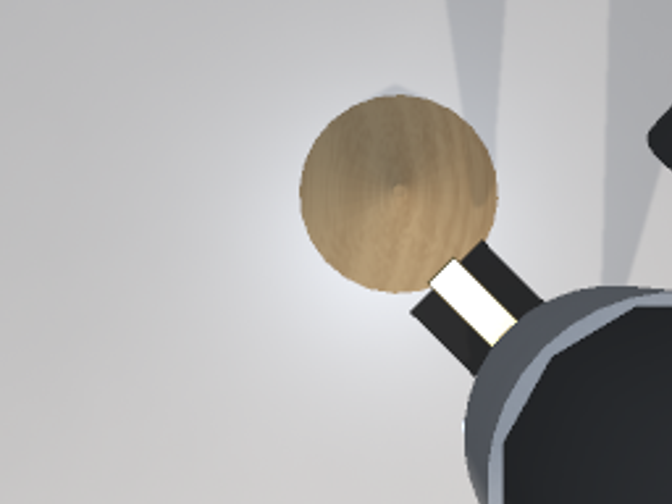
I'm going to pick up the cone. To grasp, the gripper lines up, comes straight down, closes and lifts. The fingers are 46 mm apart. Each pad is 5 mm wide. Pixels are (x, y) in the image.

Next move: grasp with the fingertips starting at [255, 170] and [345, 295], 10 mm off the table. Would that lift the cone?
No
